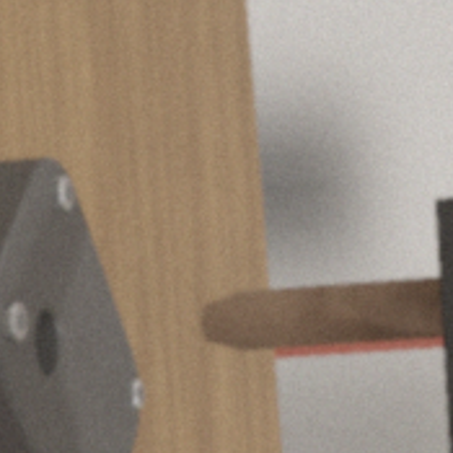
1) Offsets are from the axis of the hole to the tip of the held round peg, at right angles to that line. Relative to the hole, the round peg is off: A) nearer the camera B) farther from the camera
B
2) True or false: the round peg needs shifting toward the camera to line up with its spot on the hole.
True
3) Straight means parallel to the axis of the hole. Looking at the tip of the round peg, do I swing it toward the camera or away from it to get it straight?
Toward
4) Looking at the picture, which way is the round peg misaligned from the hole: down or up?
Up
